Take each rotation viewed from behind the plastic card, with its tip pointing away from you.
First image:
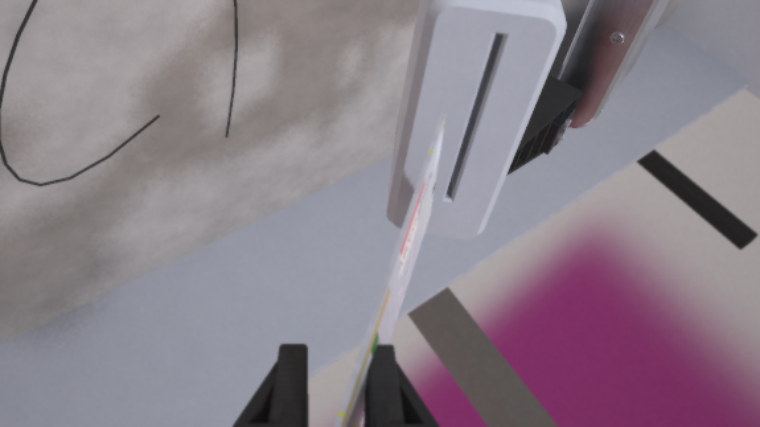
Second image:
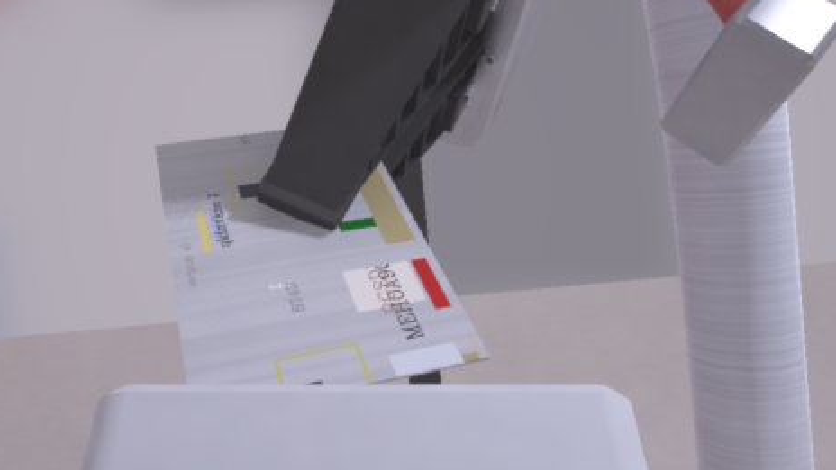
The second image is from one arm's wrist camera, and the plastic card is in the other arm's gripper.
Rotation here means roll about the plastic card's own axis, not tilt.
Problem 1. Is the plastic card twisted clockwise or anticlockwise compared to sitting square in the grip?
anticlockwise

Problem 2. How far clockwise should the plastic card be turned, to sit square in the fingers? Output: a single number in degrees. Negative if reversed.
5
